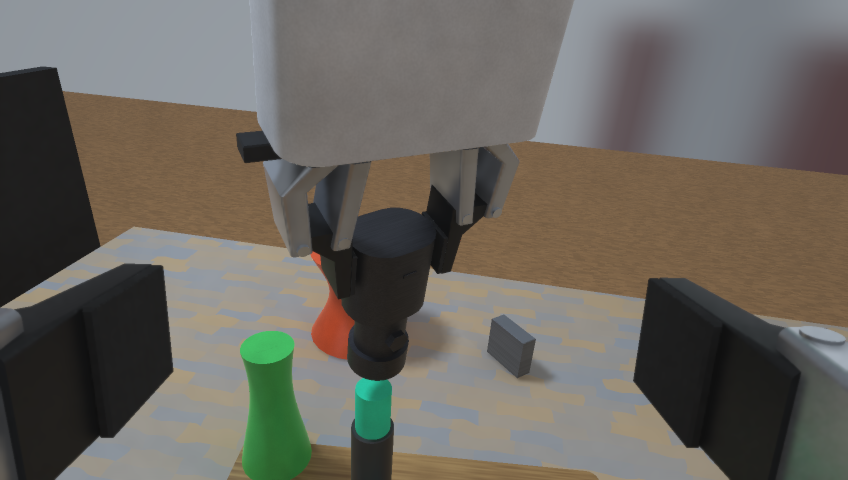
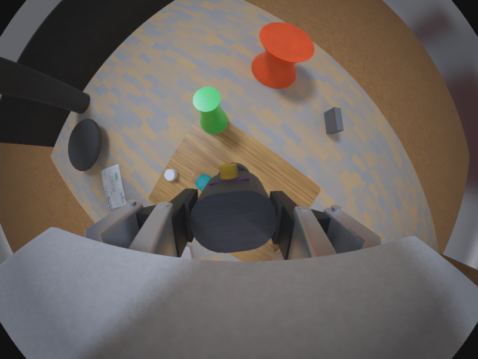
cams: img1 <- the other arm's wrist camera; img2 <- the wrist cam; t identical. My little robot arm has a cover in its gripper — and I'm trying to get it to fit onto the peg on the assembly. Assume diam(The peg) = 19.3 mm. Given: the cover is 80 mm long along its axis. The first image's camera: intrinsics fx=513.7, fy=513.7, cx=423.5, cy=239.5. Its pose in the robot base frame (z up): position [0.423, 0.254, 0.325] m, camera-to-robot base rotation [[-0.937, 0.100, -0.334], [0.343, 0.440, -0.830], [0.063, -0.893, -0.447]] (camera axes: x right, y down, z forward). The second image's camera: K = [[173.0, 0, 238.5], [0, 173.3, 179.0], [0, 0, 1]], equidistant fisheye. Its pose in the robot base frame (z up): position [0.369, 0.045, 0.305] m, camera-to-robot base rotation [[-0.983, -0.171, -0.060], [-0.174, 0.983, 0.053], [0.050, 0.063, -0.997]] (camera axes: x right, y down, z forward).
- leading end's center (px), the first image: (376, 357)
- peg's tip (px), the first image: (373, 387)
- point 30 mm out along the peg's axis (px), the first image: (374, 342)
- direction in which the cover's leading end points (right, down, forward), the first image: [-0.13, 0.79, 0.60]
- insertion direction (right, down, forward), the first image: [-0.06, 0.89, 0.45]
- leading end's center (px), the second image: (234, 179)
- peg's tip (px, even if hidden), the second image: (232, 178)
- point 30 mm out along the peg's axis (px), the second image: (233, 180)
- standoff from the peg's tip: 20.1 mm
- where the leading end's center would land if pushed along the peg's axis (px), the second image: (233, 178)
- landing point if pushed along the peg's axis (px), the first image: (375, 387)

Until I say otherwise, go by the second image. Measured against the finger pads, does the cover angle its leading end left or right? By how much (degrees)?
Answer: 0.0°

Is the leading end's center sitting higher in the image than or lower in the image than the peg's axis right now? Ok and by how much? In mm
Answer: lower, 0.1 mm

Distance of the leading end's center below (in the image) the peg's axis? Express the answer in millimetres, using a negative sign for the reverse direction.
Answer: +0.1

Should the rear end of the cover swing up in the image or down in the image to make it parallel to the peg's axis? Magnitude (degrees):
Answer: up, 10.9°

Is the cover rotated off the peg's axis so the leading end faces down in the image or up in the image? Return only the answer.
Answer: up

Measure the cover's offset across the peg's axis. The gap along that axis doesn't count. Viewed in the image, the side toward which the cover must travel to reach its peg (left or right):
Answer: Left

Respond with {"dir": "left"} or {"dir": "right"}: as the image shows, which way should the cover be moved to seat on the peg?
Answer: {"dir": "left"}

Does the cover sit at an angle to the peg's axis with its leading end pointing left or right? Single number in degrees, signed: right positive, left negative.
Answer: +1.7

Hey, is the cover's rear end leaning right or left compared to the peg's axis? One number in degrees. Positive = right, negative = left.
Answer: -1.7
